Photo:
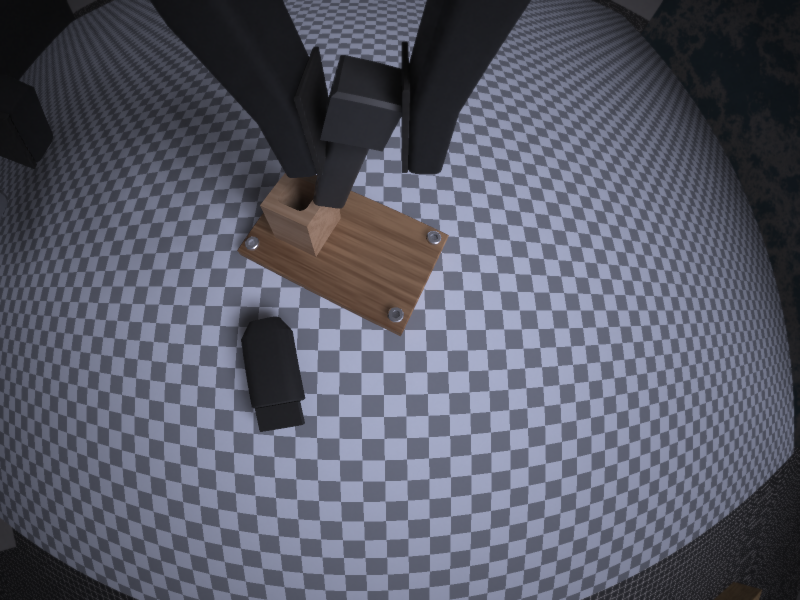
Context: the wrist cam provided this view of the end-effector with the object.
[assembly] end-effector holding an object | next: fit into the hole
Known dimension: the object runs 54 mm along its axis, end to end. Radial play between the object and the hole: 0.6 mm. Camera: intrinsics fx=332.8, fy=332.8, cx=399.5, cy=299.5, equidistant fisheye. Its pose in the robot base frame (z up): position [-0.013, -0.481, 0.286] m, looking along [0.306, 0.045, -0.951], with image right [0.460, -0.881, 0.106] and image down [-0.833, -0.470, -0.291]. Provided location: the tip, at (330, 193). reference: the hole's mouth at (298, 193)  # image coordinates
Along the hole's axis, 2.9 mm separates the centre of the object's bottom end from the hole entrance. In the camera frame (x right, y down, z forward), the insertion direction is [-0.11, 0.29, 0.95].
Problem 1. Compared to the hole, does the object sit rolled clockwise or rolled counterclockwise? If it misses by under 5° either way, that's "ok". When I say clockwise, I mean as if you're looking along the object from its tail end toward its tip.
counterclockwise
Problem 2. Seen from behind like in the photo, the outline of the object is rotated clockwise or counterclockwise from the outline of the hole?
counterclockwise
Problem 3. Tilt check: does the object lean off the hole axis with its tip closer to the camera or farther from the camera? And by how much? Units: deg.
farther, 8°
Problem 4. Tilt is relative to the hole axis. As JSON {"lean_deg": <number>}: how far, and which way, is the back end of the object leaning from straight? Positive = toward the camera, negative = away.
{"lean_deg": 8}
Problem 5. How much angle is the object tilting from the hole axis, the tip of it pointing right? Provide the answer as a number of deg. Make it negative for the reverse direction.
-12
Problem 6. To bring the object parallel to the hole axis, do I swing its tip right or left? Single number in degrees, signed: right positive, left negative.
12
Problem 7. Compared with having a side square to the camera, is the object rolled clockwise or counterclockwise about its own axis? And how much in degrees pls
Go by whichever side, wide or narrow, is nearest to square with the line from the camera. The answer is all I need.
counterclockwise, 9°
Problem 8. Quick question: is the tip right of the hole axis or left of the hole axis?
right
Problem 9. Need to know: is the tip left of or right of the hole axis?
right
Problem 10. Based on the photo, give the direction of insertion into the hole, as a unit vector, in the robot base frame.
[0.00, 0.00, -1.00]
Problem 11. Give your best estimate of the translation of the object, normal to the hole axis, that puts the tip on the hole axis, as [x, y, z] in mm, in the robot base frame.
[-4.0, 11.5, 0.0]
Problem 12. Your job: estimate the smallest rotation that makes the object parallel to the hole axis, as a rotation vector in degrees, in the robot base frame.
[-14, -3, 0]
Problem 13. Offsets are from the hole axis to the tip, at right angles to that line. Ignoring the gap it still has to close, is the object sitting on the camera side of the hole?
Yes
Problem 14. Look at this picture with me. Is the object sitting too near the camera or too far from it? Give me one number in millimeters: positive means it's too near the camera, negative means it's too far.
+5 mm
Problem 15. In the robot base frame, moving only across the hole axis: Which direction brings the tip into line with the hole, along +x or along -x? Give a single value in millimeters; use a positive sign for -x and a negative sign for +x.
4
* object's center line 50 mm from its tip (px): (367, 89)
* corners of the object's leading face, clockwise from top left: (316, 177), (346, 182), (344, 209), (312, 205)
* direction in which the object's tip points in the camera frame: [-0.34, 0.21, 0.92]
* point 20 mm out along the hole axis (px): (289, 158)
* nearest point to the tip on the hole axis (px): (297, 189)
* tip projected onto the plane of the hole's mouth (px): (330, 198)
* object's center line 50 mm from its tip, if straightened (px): (317, 75)
